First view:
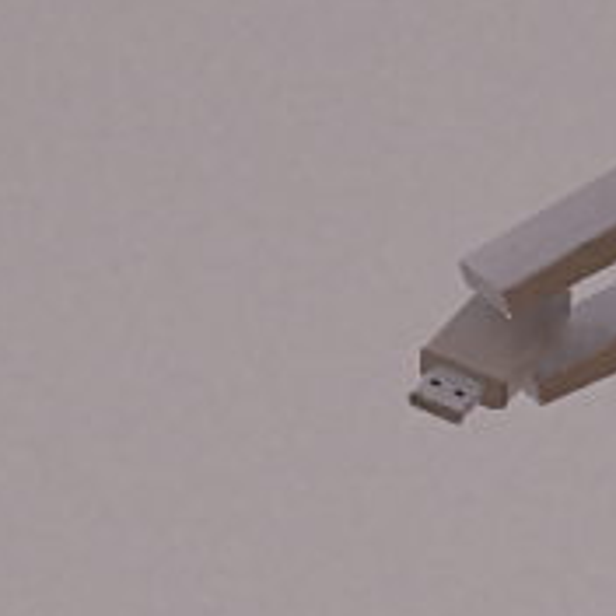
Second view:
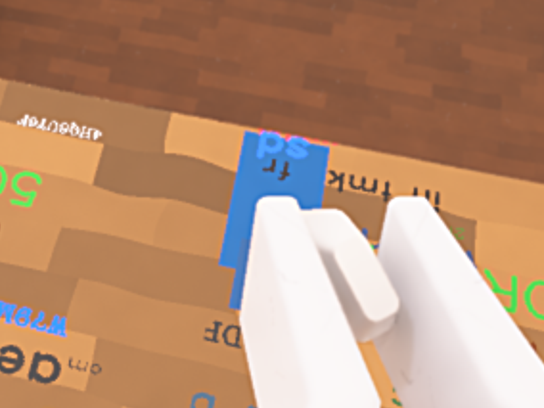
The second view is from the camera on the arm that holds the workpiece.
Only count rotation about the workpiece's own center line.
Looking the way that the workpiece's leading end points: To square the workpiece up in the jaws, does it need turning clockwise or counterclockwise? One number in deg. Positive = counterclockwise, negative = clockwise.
-27
